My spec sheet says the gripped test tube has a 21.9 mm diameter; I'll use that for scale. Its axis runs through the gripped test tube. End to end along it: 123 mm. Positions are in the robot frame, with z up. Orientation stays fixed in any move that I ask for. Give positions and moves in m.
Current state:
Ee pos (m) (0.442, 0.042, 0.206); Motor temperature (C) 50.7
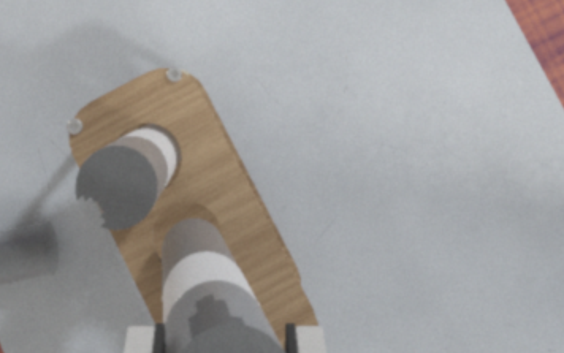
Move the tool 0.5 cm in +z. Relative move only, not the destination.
(0.000, 0.000, 0.005)
